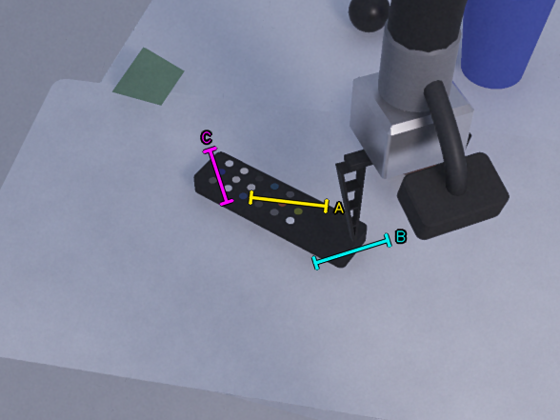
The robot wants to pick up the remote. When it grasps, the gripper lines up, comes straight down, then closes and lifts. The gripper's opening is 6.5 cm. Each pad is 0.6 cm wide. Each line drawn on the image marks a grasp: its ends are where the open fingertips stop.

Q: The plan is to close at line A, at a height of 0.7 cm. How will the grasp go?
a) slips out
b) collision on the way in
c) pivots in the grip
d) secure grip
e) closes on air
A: b
